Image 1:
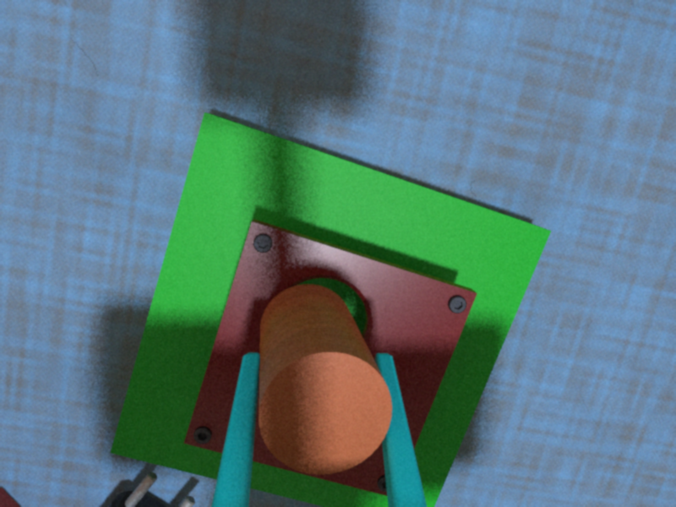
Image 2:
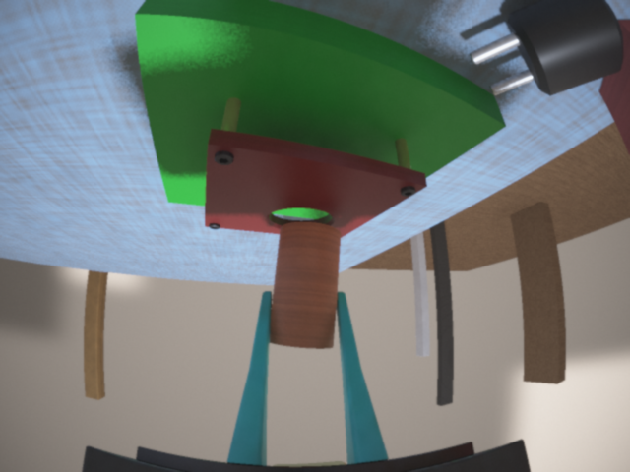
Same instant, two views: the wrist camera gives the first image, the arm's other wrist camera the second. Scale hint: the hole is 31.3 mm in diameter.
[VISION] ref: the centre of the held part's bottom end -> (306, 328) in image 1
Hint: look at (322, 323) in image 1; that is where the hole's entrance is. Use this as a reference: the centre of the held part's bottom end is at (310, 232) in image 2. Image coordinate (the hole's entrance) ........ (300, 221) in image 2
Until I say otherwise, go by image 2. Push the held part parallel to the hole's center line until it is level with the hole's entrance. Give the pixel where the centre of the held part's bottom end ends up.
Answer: (310, 221)
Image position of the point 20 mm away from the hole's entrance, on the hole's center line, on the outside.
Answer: (299, 260)
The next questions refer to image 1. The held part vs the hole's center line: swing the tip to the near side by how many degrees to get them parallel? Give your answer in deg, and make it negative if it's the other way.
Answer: -0.2
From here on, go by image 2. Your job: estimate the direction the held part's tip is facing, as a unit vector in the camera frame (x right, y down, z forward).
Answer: [0.08, -0.96, 0.28]
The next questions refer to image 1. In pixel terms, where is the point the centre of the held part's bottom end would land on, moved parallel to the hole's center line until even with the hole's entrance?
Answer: (306, 322)
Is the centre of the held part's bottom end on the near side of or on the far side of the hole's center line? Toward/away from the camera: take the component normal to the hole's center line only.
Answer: near side
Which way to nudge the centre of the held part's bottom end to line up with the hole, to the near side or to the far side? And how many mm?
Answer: far side, 0.7 mm
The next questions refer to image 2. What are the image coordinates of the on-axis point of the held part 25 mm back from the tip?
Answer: (306, 282)
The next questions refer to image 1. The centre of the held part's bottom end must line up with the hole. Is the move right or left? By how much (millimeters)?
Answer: right, 5.2 mm
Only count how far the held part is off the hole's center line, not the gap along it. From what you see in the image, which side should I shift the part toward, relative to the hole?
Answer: The right
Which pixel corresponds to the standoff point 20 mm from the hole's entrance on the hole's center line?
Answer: (324, 347)
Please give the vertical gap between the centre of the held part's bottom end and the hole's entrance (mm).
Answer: 5.5 mm
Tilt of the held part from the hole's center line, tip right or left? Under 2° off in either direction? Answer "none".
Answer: left
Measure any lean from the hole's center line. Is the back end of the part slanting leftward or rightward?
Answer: It slants rightward.
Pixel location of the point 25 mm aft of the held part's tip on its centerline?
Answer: (314, 360)
